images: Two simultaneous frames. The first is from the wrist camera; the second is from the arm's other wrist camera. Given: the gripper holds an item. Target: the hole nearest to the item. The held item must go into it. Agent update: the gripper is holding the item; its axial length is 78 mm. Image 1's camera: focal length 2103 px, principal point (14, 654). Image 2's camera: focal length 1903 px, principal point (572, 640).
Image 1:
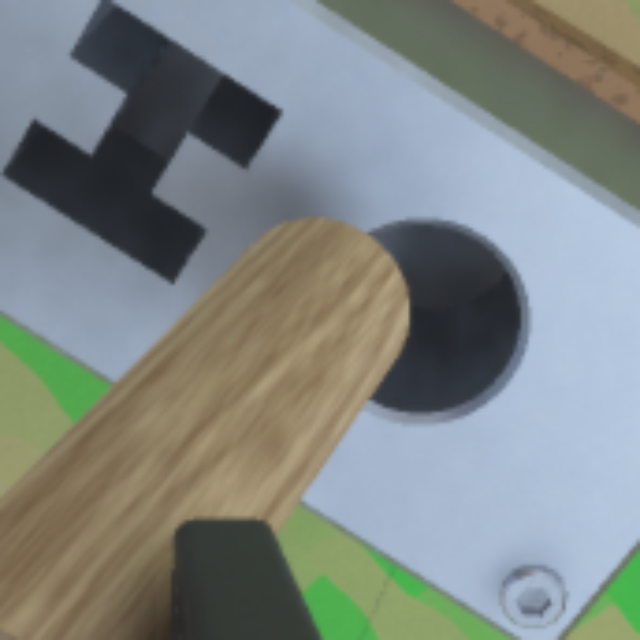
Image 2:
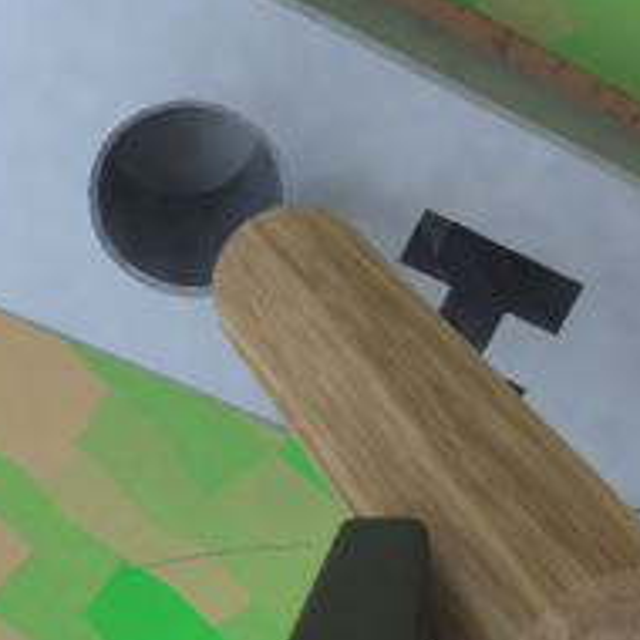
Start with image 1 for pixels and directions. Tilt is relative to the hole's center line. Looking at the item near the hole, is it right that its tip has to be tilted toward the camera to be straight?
No
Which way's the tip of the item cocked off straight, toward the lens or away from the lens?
Toward
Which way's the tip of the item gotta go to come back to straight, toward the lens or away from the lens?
Away
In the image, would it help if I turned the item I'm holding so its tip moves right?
No
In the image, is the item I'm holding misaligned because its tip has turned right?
Yes
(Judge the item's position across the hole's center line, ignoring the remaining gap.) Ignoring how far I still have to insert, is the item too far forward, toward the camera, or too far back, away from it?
It's too far forward.
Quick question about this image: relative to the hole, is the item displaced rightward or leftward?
It's displaced leftward.
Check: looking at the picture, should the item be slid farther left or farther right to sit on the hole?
Farther right
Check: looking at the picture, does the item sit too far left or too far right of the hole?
Too far left
